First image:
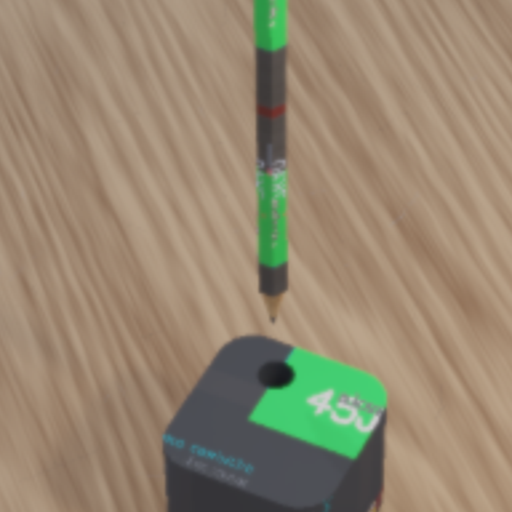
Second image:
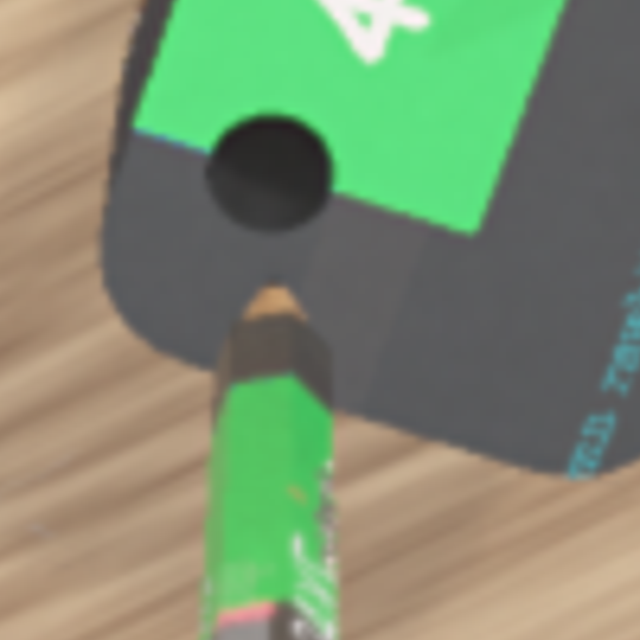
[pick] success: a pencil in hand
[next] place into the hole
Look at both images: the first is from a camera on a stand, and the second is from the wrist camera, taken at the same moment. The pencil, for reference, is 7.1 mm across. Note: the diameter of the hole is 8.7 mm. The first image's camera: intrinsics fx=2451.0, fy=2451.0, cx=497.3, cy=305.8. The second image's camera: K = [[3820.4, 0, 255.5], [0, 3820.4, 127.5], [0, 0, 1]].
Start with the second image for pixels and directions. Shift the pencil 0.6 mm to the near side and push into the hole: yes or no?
Yes. It's already straight, so go ahead.
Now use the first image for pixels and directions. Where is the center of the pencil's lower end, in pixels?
(273, 322)
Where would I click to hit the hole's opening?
(276, 375)
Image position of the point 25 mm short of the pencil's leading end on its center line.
(272, 244)
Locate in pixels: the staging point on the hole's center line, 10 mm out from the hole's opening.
(276, 345)
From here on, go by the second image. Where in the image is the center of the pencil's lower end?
(274, 284)
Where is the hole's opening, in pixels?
(270, 172)
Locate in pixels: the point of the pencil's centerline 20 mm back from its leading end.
(271, 417)
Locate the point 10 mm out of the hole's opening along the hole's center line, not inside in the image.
(269, 228)
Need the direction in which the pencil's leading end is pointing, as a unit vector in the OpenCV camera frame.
[0.01, -0.34, 0.94]
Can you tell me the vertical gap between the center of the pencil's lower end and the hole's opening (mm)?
17.9
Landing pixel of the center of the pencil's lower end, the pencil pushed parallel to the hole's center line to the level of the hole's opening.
(275, 180)
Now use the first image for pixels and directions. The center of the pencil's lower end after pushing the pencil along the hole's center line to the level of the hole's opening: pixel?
(273, 375)
